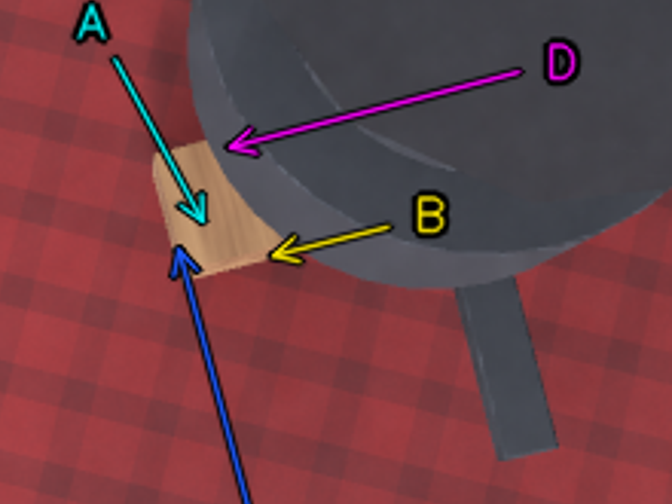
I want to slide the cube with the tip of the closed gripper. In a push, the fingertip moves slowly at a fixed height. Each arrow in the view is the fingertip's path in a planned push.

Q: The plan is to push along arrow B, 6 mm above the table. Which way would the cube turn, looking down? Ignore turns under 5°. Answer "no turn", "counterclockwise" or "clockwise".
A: clockwise
